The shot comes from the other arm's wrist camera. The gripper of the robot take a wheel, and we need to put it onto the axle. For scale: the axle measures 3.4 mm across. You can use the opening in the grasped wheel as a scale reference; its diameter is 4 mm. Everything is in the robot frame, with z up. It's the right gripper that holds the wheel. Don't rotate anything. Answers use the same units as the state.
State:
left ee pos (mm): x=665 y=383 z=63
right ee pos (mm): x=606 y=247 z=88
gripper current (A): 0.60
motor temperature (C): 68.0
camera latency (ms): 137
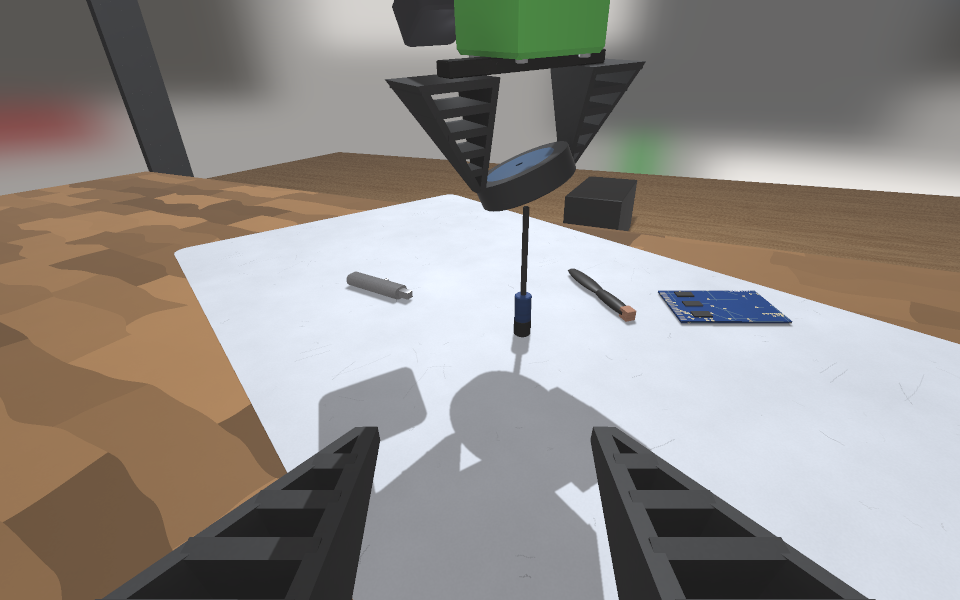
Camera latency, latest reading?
137 ms
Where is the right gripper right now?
x=606 y=247 z=88
